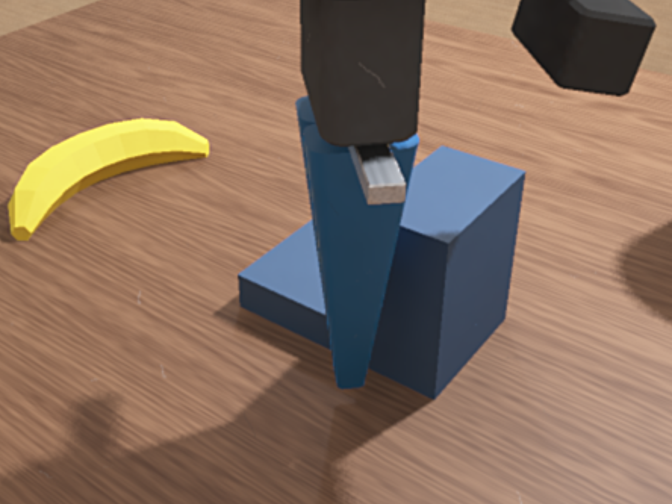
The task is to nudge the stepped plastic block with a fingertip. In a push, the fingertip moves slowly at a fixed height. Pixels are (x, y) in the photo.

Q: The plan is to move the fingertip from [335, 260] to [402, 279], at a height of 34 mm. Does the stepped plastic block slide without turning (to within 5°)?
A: No
